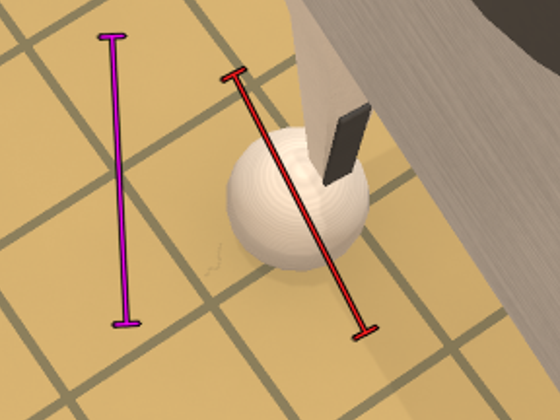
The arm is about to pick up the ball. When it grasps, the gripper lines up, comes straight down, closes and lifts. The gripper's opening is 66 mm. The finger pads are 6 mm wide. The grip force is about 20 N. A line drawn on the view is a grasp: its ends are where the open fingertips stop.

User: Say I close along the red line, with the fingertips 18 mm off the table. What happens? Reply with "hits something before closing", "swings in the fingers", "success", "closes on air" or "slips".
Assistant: success
